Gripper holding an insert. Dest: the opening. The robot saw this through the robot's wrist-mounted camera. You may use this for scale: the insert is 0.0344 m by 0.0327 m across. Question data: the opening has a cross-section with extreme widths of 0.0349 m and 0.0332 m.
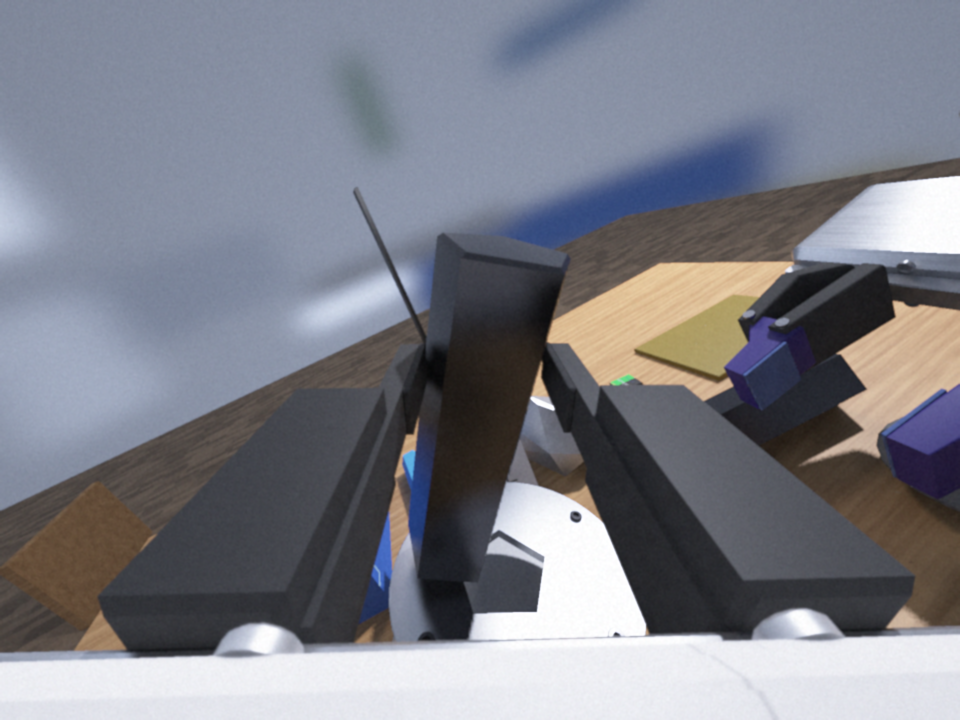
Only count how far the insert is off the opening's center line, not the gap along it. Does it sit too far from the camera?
Yes.
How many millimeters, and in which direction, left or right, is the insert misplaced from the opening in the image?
20.1 mm, left
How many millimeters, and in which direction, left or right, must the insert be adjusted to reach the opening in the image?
20.1 mm, right
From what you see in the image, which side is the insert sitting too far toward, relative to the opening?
The left
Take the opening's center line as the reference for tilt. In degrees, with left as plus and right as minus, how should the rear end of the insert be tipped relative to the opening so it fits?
+9°
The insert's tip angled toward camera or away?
away
